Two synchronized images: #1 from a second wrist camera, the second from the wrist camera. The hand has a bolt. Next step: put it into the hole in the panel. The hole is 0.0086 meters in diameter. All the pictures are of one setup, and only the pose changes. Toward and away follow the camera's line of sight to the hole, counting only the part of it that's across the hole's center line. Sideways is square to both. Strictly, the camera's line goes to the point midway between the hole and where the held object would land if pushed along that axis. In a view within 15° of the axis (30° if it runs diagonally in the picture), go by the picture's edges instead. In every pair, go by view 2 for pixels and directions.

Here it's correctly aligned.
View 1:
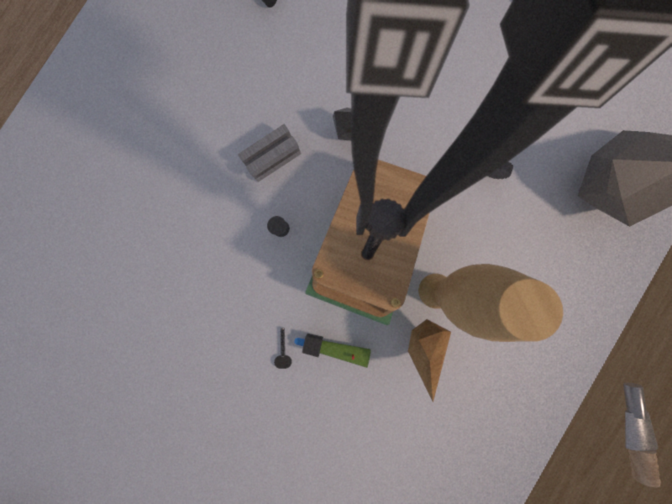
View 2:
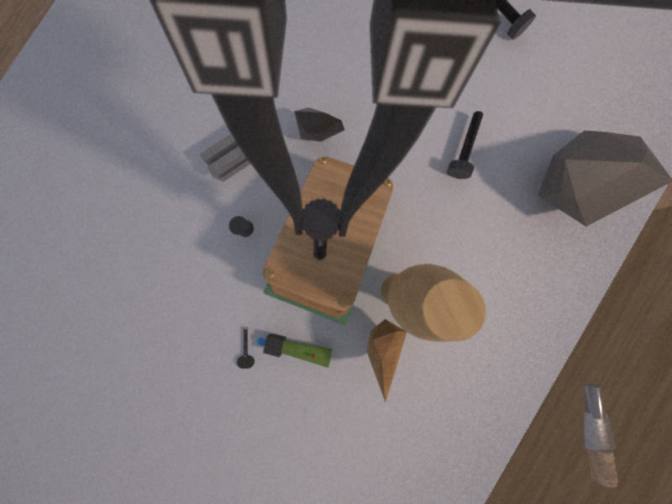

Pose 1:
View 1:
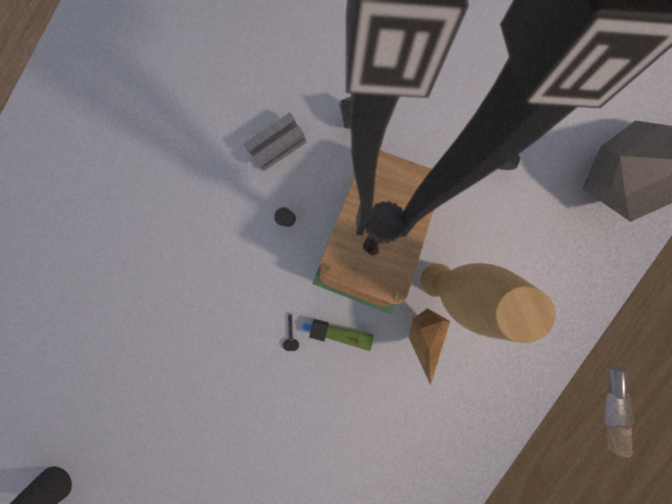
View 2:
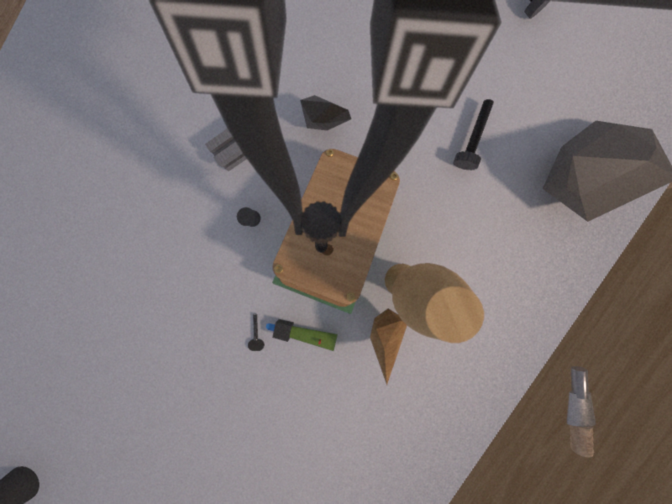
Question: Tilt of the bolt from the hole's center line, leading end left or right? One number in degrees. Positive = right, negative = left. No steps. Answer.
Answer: +1
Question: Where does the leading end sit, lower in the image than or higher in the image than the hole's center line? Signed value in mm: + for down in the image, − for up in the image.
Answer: 0
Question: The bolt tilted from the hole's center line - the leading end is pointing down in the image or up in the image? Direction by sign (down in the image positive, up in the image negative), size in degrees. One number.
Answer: -1
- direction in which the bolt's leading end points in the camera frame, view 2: [-0.03, 0.22, 0.98]

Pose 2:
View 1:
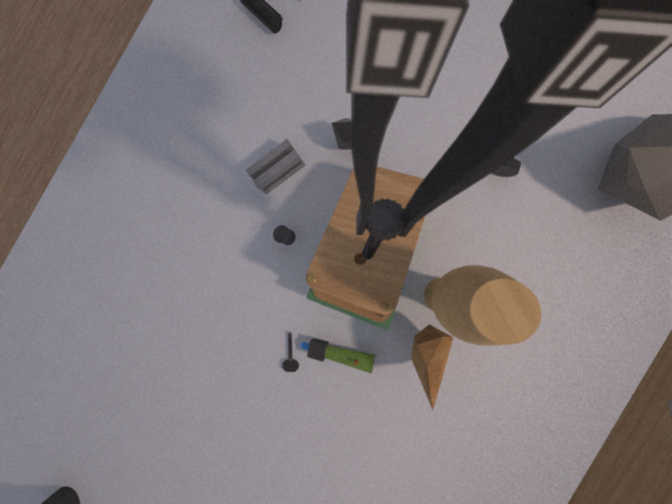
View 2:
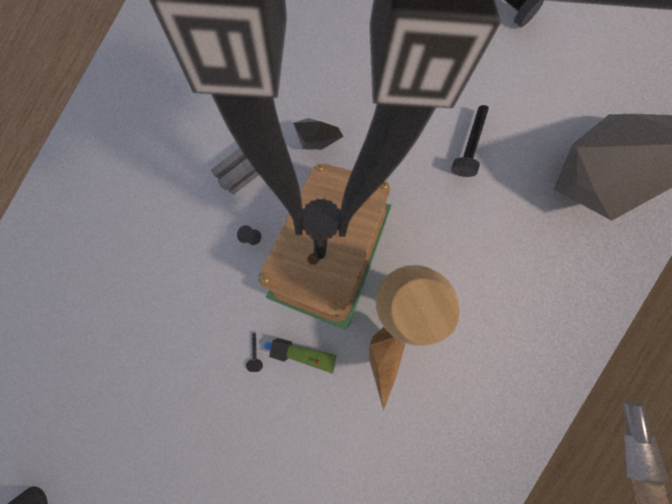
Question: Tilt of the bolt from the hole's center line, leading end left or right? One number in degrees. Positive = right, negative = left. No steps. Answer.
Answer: -7
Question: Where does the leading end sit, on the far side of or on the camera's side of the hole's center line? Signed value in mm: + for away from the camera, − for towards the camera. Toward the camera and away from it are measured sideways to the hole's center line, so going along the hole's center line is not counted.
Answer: 0
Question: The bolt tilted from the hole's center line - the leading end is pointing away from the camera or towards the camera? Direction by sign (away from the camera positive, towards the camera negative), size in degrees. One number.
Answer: +4
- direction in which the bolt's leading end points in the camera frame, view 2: [-0.05, 0.34, 0.94]

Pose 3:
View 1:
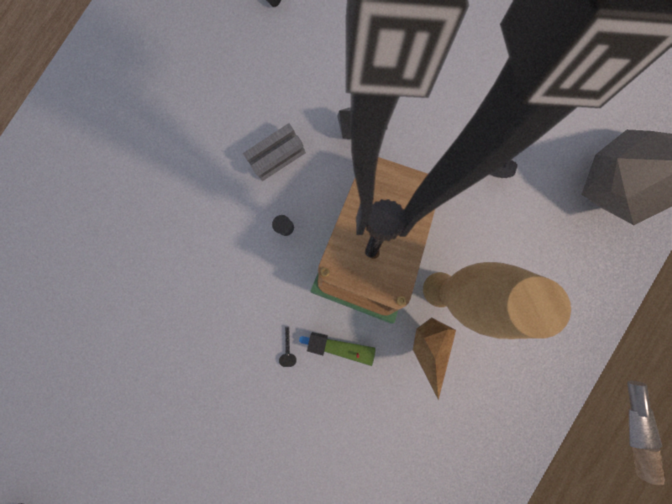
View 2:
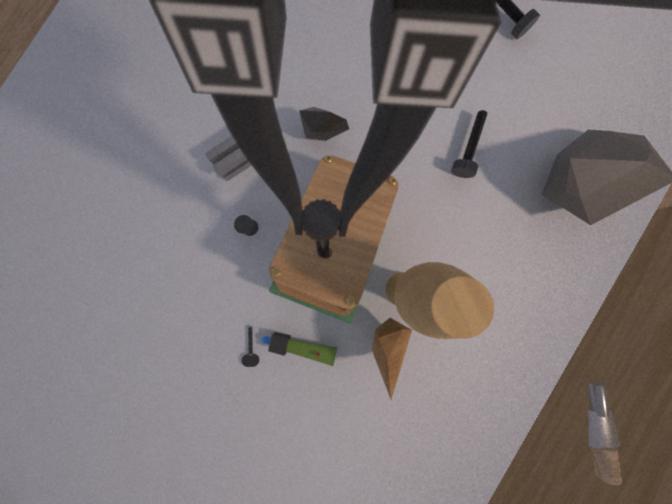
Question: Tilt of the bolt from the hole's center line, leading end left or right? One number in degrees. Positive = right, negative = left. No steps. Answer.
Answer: +2
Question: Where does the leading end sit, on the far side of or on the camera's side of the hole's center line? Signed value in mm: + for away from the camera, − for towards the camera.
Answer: 0
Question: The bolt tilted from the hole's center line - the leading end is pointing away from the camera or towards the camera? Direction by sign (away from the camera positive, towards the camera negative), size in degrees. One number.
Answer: +2
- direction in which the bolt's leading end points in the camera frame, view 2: [-0.01, 0.31, 0.95]

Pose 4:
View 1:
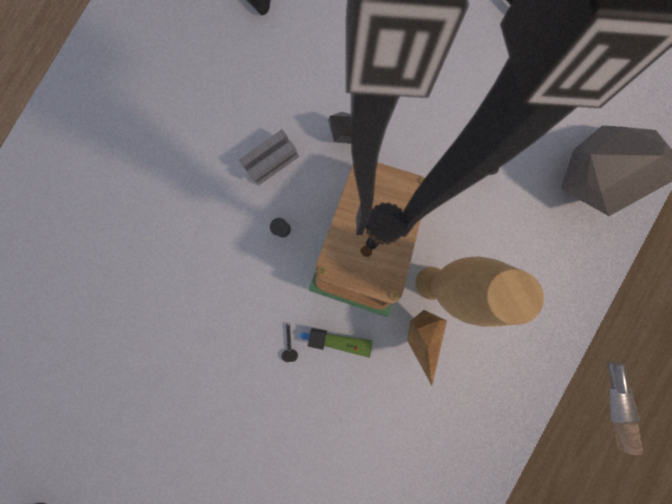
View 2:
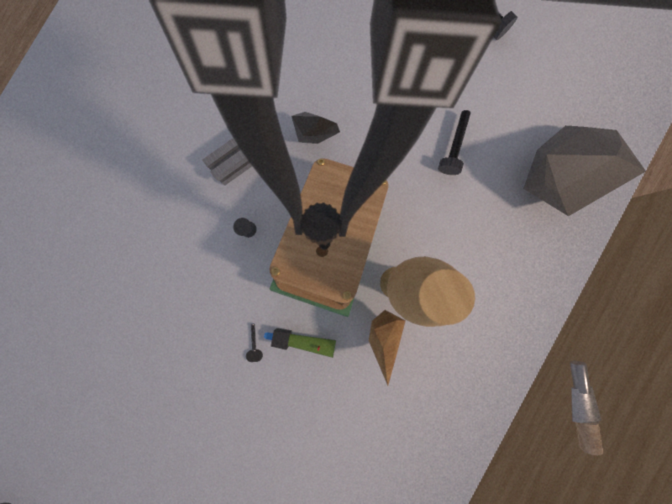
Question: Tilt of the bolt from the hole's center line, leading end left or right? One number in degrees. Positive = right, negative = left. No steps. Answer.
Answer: +3
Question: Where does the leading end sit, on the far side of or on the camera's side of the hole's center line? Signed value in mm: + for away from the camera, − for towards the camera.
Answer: +1
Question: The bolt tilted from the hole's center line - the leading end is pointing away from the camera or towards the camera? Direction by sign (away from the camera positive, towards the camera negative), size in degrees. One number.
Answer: +10
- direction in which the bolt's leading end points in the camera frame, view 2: [0.01, 0.16, 0.99]

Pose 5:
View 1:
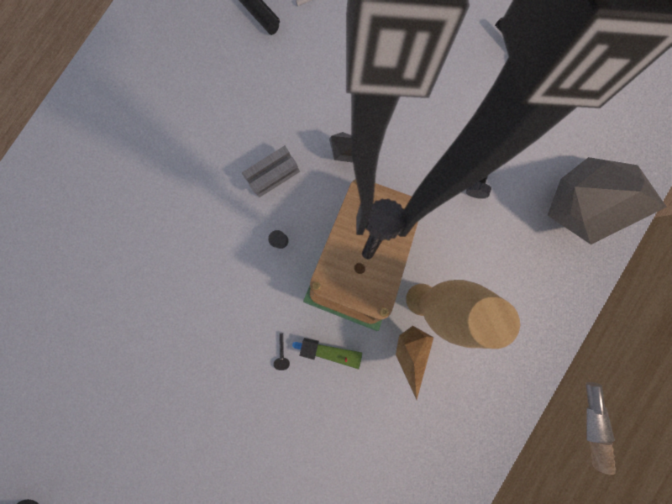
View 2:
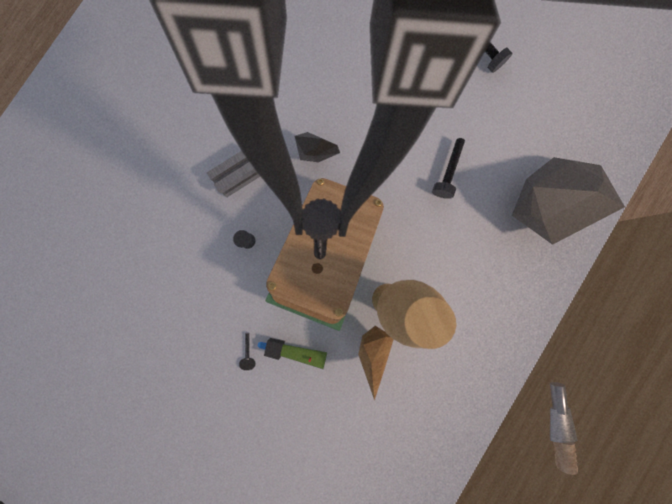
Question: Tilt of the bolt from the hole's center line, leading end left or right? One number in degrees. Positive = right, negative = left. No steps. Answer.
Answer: +1
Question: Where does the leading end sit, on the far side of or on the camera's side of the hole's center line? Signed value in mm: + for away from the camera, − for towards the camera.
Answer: +2
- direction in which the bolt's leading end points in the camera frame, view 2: [-0.05, 0.34, 0.94]
